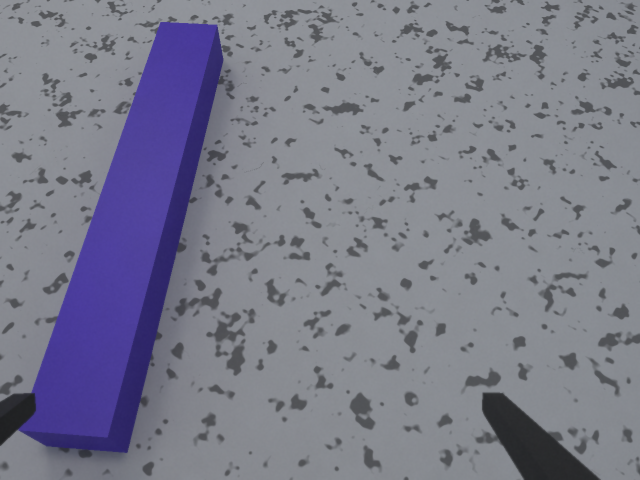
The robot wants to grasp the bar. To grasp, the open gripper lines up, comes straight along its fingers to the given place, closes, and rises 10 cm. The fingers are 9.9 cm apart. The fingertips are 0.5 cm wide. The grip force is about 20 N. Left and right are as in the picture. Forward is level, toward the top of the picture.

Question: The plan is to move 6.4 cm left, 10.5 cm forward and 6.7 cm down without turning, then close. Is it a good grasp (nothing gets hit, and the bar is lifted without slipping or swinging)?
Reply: Yes.

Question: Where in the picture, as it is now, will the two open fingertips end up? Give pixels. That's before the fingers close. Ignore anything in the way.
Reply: [15, 198] and [252, 198]

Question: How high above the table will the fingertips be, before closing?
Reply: 1.0 cm

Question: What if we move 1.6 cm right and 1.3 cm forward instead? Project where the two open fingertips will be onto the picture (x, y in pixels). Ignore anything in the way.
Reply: [117, 347] and [541, 346]

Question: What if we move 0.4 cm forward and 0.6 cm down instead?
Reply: [50, 393] and [473, 392]

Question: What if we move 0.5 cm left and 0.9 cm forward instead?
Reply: [26, 362] and [456, 361]

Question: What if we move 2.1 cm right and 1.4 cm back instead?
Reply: [119, 470] and [594, 469]

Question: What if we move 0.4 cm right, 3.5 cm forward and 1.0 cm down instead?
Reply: [99, 282] and [468, 281]

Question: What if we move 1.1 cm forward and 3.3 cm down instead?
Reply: [94, 398] and [448, 397]

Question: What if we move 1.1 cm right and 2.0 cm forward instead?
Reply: [105, 317] and [516, 316]
